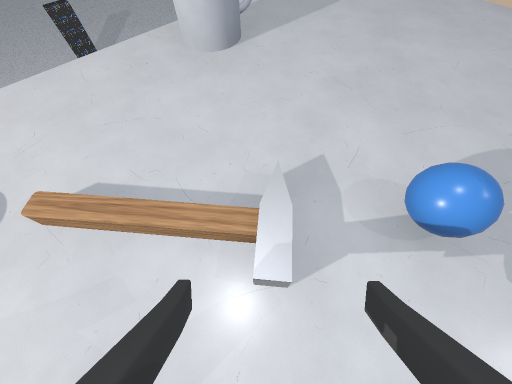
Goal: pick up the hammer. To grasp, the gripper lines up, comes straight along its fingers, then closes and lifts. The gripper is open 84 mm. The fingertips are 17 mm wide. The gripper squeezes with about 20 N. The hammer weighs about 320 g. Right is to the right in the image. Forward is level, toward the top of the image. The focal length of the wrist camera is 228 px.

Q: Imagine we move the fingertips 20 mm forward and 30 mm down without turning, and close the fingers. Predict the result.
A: It's held firmly, and lifts cleanly.

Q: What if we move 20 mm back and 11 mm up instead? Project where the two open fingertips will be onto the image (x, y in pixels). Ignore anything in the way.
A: (177, 347) and (389, 350)

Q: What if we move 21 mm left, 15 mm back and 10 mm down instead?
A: (149, 330) and (320, 332)

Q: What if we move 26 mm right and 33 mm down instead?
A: (247, 301) and (386, 302)

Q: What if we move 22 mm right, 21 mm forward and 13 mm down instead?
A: (239, 257) and (384, 258)

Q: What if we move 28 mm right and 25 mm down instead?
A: (250, 300) and (395, 301)
